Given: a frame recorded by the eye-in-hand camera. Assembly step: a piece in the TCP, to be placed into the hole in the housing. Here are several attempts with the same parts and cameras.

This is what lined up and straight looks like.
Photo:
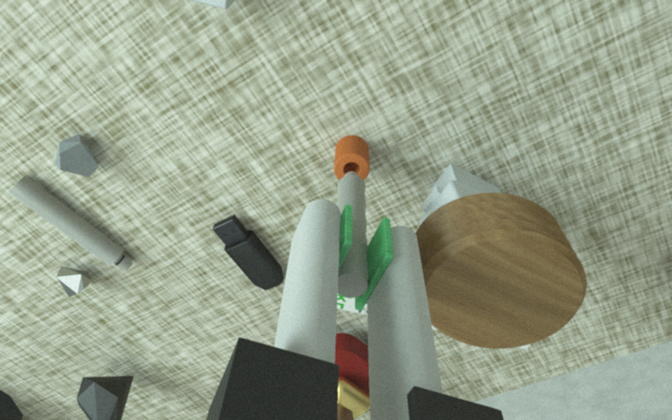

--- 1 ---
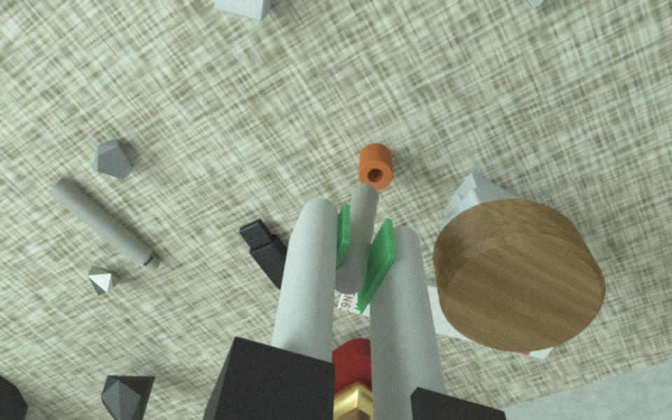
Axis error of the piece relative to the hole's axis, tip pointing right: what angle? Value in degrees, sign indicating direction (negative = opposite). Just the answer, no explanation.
5
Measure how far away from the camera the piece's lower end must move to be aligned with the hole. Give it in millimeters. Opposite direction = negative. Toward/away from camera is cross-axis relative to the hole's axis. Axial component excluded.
0.5
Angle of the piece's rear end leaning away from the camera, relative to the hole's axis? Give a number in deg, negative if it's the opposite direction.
-5
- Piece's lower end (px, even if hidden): [367, 188]
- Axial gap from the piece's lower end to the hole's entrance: 11.2 mm

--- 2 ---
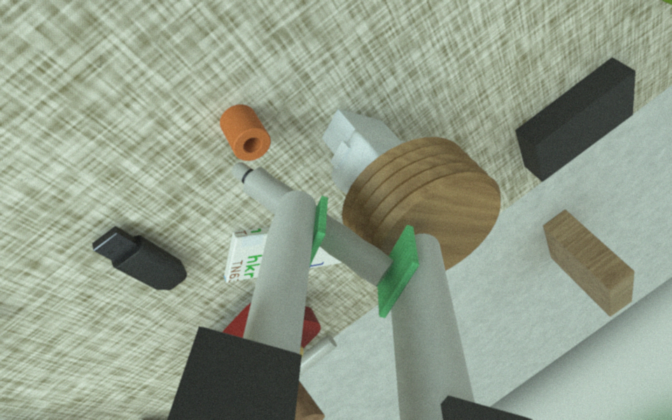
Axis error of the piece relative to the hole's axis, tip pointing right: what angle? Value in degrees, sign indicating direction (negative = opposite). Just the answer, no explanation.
-24
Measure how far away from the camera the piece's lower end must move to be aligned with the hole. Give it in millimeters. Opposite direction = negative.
3.7
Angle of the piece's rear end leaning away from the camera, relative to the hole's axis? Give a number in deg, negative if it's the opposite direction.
20
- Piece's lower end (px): [236, 167]
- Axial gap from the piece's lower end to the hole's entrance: 10.8 mm

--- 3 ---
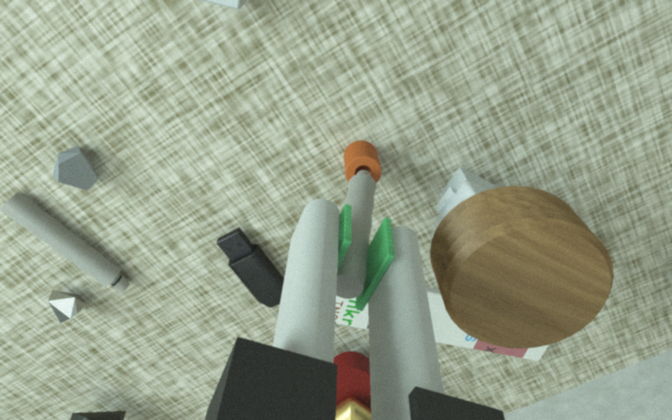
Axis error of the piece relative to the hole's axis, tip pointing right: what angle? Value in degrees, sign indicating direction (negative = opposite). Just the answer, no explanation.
10
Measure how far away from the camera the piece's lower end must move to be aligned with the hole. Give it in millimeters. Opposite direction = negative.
0.1
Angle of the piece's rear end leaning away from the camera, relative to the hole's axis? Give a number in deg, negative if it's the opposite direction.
4
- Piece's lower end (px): [364, 175]
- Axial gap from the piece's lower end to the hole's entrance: 1.7 mm

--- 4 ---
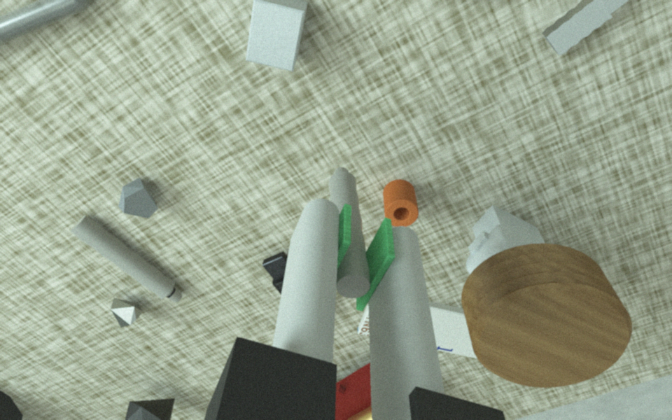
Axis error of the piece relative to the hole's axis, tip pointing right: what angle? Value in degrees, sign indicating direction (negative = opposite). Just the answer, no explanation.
-4
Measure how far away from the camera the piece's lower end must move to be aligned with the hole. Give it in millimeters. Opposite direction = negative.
25.5
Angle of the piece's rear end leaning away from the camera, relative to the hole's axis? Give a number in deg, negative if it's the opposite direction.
3
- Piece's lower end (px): [341, 172]
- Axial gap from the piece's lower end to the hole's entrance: 5.1 mm

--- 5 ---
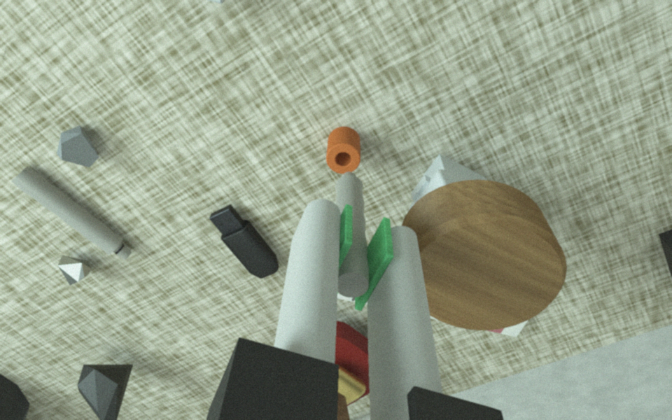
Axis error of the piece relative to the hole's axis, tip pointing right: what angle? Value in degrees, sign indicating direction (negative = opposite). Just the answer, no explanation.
-1
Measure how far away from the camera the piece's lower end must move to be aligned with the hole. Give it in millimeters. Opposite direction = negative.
-0.1
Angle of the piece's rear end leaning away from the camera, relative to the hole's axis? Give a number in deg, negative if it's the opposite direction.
0
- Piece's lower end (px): [349, 176]
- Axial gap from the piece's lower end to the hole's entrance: 13.8 mm

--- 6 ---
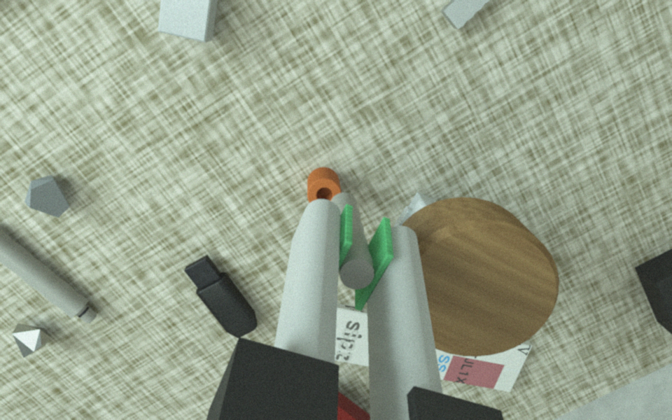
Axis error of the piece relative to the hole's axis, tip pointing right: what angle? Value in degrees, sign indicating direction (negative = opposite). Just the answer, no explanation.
0
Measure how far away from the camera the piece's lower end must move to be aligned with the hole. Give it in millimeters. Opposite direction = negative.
0.5
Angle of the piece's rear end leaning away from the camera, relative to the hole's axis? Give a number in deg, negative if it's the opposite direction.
0
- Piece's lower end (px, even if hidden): [342, 198]
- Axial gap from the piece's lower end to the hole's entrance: 8.1 mm
